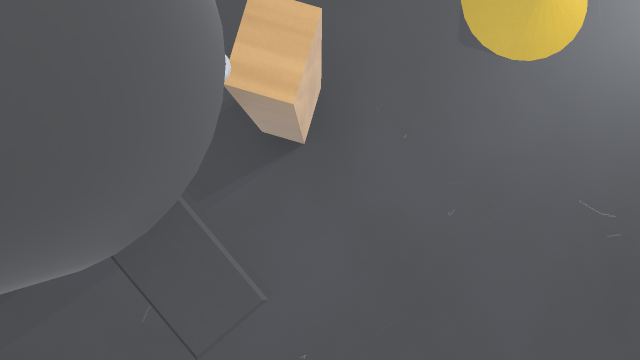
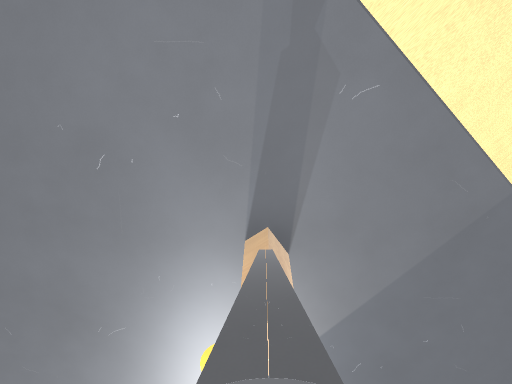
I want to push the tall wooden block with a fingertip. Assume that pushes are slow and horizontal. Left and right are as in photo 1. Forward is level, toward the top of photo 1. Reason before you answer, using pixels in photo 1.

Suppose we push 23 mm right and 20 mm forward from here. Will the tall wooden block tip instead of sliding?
Center of mass: [284, 85]
Path: [195, 146] to [267, 85]
The push is 68 mm up, and the edge of the base is 17 mm past the center of mass.
Tipping takes table friction over about 0.2, and most tables have more.
Answer: Yes.
